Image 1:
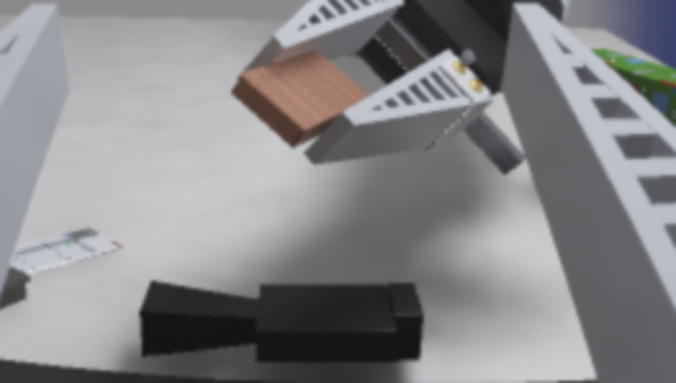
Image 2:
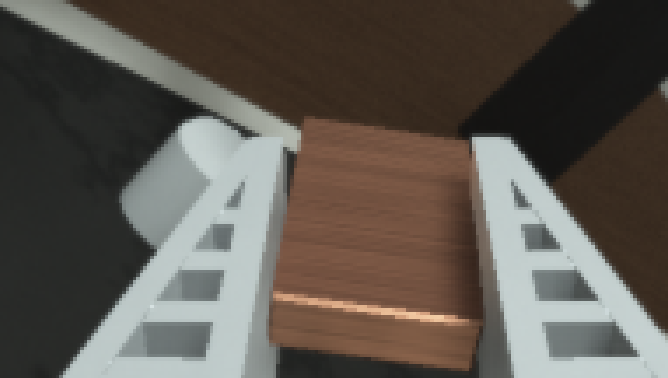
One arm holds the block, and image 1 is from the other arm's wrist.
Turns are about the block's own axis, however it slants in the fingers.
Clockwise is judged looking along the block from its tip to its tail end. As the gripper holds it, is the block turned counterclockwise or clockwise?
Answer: counterclockwise
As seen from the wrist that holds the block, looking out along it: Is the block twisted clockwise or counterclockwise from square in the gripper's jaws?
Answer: clockwise
